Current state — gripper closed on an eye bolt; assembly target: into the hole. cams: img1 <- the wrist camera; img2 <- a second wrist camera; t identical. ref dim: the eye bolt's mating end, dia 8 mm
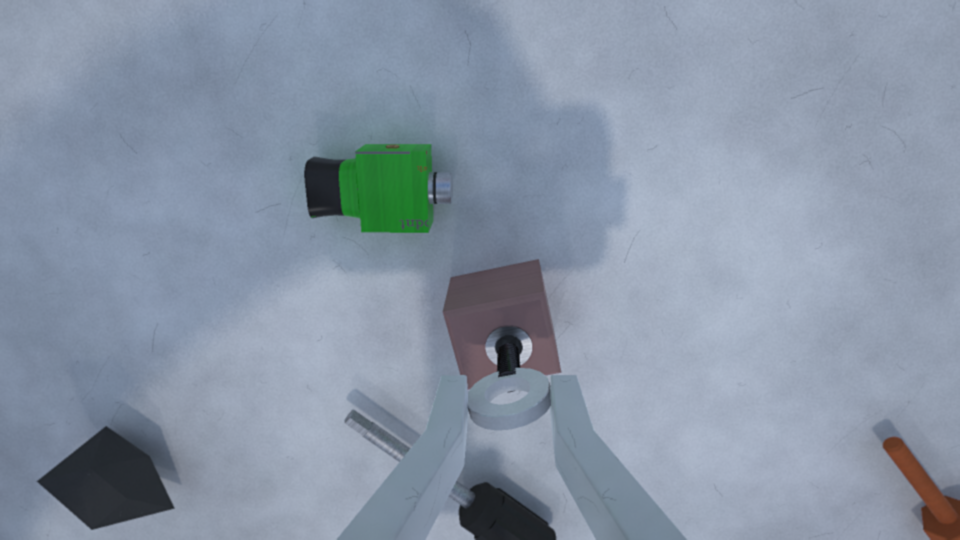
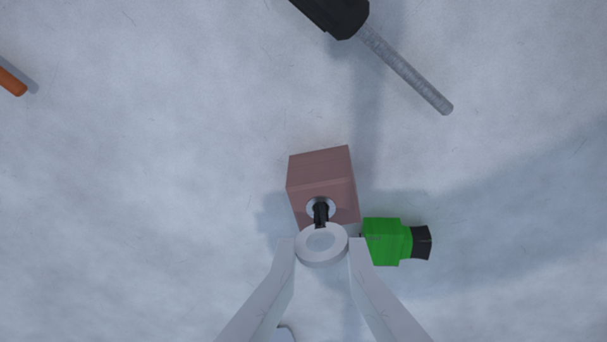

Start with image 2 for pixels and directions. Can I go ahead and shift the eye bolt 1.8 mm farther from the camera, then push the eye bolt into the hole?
Yes. It's already straight, so go ahead.
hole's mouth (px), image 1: x=508, y=347
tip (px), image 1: x=508, y=352
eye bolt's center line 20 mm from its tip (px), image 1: x=508, y=382
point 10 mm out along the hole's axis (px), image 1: x=509, y=361
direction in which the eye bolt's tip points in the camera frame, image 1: [0.04, -0.35, 0.94]
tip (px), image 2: x=321, y=206
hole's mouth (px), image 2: x=320, y=208
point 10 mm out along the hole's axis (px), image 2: x=320, y=220
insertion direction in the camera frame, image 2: [0.03, -0.56, 0.83]
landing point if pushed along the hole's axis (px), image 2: x=321, y=206
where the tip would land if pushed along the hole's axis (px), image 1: x=508, y=351
